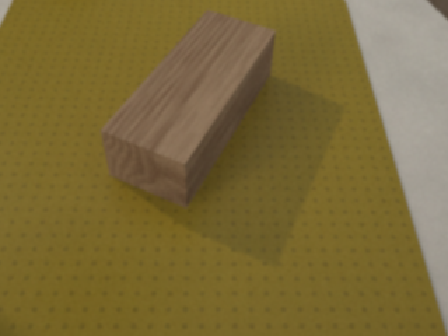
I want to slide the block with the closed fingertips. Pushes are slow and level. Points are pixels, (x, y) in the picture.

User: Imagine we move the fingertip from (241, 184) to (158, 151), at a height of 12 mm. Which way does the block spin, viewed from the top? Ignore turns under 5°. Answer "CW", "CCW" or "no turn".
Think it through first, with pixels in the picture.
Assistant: In the picture, it goes mostly left.
The center of mass is at (198, 98). Projected to the push's height, it's at (198, 108).
The push's line passes below the center of mass.
Pushing left, below the center of mass, turns it clockwise.
Answer: CW
